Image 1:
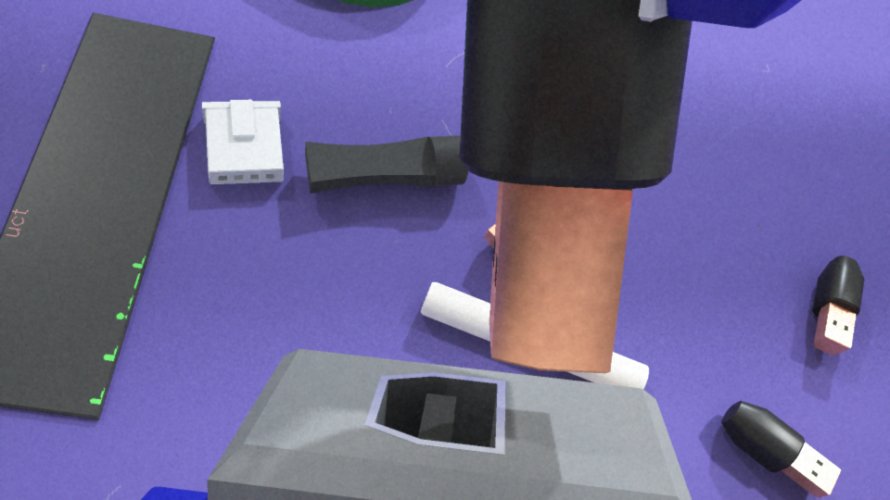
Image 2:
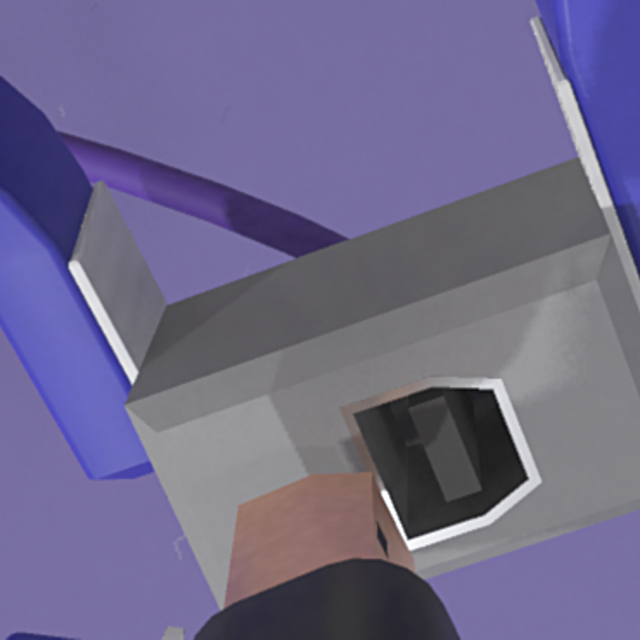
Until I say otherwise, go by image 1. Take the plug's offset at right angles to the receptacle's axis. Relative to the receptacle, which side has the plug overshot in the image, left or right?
Right
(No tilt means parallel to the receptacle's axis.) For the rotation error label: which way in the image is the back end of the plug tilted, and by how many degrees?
Left, 3°
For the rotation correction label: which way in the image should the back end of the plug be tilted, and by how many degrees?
Right, 3°
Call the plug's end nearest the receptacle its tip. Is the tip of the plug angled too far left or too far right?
Too far right
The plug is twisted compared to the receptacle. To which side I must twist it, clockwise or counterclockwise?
Clockwise
